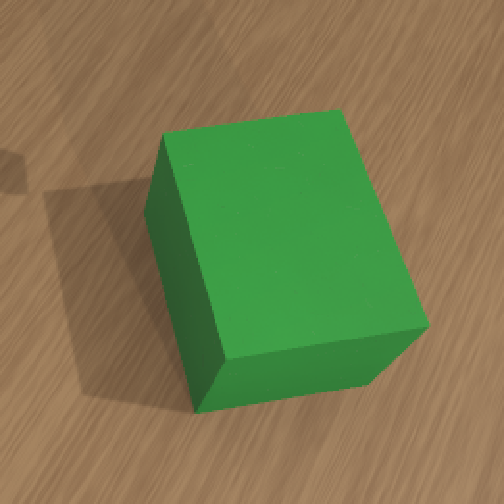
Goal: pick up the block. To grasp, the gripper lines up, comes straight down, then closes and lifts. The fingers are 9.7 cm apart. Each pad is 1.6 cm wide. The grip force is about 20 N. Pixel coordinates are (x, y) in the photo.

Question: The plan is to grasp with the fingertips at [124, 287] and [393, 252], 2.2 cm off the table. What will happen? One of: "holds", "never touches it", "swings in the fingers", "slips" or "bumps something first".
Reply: holds
